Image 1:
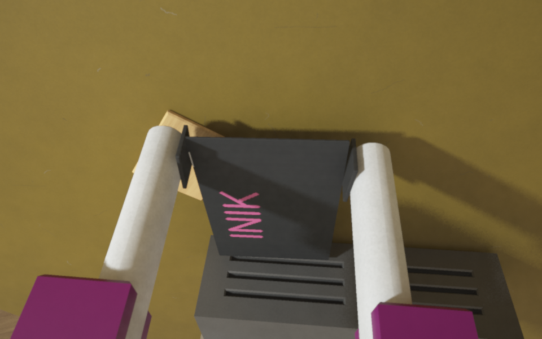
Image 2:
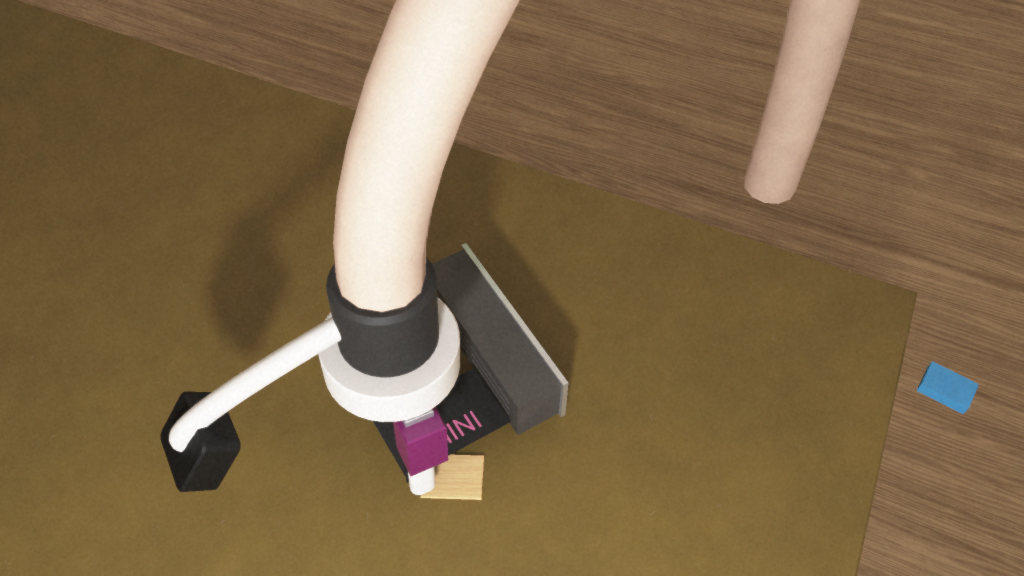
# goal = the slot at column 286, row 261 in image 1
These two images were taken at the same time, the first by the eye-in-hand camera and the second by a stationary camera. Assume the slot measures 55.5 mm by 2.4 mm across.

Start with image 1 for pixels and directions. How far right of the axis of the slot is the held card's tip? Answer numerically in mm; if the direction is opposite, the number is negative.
-6.4

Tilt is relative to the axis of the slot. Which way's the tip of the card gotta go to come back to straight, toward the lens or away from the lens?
Toward

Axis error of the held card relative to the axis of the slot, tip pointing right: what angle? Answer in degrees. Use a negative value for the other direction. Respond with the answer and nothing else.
1.2

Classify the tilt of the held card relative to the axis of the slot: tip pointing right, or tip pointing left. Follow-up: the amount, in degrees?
right, 1.2°

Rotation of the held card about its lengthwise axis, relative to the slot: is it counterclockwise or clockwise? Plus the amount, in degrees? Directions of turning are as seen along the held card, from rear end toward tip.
counterclockwise, 0.9°

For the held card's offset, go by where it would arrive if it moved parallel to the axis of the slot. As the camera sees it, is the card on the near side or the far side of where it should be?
the far side

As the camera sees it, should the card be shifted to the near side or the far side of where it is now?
the near side

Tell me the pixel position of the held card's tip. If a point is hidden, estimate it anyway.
[273, 257]

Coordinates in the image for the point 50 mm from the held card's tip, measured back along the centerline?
[269, 200]

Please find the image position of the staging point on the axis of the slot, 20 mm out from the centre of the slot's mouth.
[287, 240]

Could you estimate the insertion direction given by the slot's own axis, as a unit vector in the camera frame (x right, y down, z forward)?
[0.01, 0.65, 0.76]

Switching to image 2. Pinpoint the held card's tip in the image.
[491, 394]

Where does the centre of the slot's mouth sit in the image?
[490, 386]

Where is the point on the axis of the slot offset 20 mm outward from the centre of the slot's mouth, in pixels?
[467, 398]

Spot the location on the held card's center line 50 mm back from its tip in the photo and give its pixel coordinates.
[433, 425]

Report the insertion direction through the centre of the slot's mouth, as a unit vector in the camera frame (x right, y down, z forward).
[0.86, -0.41, 0.30]

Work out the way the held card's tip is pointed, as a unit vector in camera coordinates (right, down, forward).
[0.85, -0.40, 0.34]

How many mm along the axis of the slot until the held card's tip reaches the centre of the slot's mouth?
2.2 mm

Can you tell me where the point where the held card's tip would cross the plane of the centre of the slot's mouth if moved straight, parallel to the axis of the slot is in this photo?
[494, 393]

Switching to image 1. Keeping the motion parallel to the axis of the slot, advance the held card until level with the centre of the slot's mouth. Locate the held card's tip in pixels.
[273, 259]

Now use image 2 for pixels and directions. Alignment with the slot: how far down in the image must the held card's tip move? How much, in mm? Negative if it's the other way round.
-6.0

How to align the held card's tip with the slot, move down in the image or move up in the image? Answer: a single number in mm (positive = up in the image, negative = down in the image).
6.0
